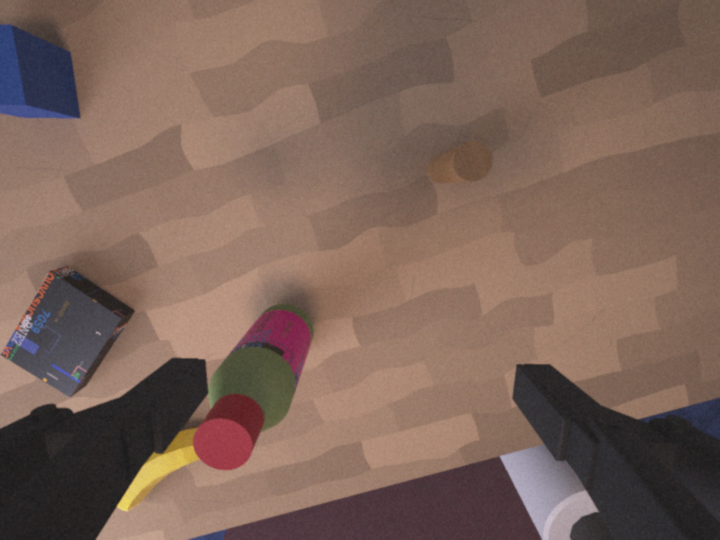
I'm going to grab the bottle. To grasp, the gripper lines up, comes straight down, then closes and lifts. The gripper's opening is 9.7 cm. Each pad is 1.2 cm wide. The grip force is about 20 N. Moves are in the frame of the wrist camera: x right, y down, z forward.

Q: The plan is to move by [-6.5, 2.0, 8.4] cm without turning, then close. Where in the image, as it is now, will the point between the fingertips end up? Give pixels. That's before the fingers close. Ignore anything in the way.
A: [242, 369]

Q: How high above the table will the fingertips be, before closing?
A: 10.1 cm

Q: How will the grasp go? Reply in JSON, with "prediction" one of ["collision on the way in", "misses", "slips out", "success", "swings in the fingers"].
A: {"prediction": "slips out"}

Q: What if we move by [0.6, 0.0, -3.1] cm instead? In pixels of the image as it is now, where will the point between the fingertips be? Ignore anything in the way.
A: [384, 418]

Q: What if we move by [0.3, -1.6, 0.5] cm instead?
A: [370, 325]
